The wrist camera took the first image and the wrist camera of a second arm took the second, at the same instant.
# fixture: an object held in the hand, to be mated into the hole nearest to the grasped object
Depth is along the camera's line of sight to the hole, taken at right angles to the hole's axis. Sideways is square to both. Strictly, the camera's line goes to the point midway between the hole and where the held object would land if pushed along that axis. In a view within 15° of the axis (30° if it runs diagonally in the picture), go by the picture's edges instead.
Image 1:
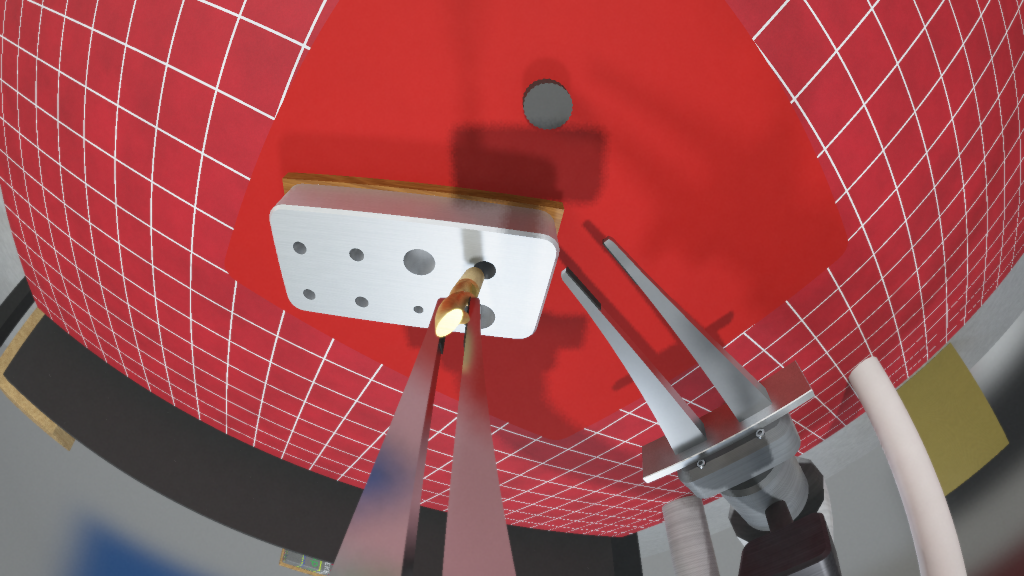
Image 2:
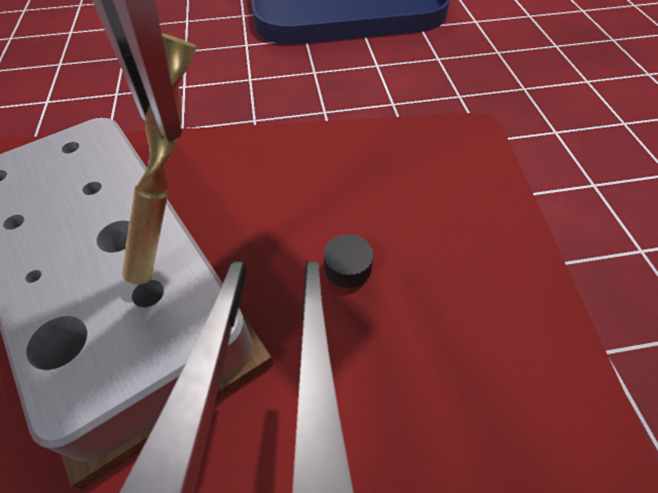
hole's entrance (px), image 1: (484, 270)
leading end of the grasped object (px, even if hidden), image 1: (474, 277)
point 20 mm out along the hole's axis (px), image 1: (482, 297)
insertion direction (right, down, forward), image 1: [0.00, -0.64, 0.77]
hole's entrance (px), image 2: (147, 293)
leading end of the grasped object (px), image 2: (136, 277)
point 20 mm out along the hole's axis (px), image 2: (126, 262)
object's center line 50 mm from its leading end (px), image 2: (158, 151)
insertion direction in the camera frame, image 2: [0.01, 0.59, 0.81]
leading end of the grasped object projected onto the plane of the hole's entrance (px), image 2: (142, 284)
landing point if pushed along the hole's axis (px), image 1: (474, 269)
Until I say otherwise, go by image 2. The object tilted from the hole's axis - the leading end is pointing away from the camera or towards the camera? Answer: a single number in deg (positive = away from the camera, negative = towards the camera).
-2.0
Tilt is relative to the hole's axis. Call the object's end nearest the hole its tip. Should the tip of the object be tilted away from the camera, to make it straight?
Yes
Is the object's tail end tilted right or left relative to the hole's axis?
right
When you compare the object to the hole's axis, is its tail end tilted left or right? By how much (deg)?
right, 30.2 deg
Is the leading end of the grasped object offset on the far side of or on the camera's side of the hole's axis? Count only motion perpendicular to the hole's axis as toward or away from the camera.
far side
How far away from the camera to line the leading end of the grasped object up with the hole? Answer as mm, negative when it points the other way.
-4.7
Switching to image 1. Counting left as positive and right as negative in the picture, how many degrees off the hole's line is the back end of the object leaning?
3.2°
